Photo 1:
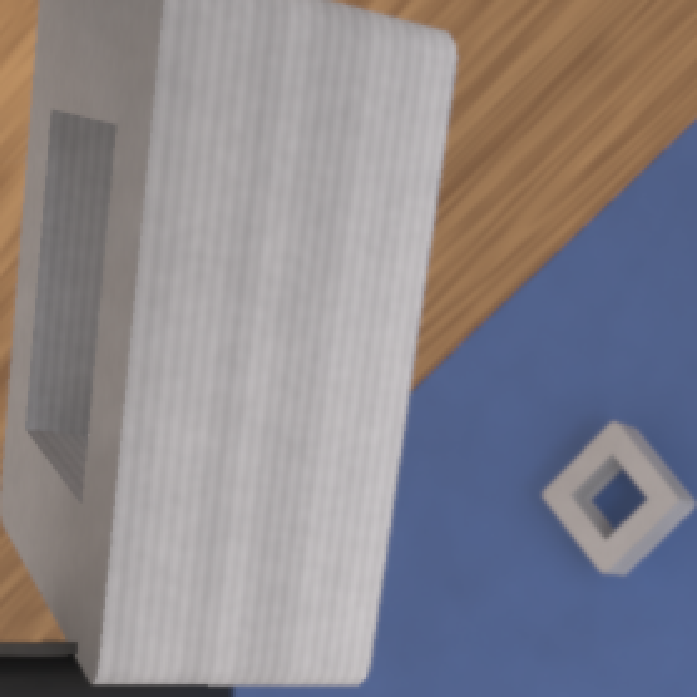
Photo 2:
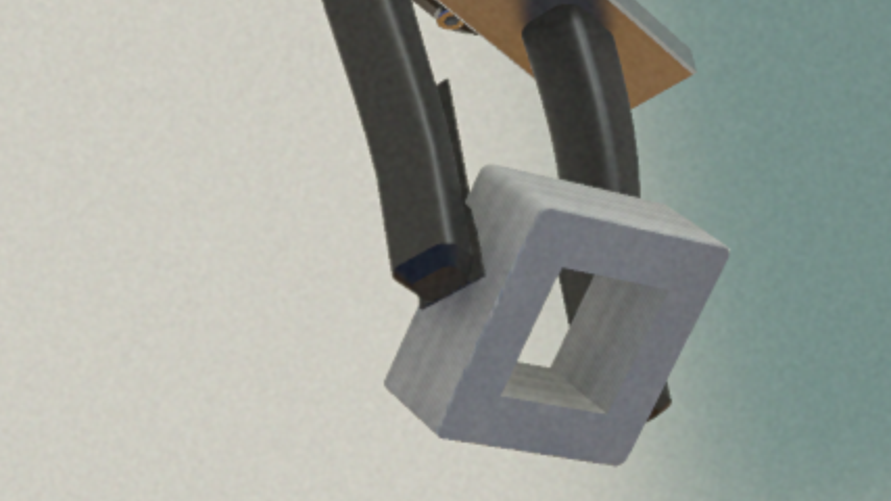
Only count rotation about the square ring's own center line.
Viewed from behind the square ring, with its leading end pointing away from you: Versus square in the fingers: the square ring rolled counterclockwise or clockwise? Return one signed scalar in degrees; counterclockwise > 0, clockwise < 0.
-18
